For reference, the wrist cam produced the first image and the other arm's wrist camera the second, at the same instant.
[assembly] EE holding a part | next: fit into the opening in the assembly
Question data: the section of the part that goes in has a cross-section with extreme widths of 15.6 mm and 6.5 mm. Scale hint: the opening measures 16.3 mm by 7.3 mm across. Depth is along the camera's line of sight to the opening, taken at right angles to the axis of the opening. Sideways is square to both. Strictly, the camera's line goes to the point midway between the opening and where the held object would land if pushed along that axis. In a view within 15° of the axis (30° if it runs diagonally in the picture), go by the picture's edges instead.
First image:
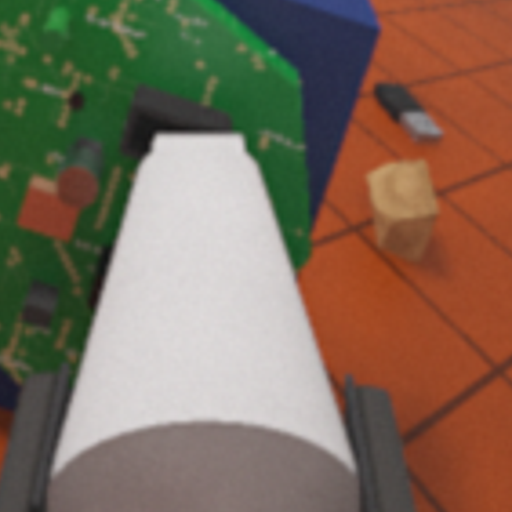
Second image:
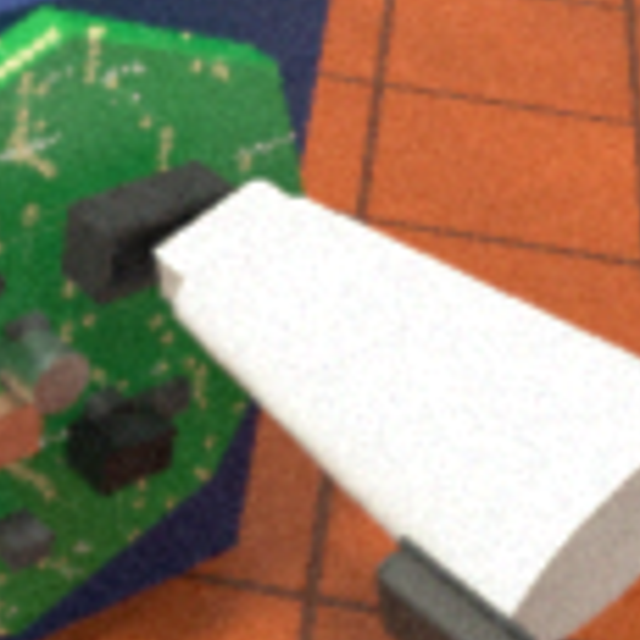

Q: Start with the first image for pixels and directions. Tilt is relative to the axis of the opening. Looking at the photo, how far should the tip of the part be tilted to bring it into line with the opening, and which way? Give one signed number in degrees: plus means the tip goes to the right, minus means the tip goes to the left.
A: 3°
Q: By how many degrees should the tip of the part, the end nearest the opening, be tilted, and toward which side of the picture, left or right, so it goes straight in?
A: 3° to the right
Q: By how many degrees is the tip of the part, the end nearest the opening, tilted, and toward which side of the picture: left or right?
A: 3° to the left
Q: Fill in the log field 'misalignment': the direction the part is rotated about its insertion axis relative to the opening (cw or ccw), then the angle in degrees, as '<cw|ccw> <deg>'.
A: ccw 17
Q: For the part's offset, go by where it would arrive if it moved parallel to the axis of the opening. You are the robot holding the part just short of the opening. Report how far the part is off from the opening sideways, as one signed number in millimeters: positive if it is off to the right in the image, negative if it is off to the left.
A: +4.3 mm
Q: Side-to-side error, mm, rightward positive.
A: 4.3 mm
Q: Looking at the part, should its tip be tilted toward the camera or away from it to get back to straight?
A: away
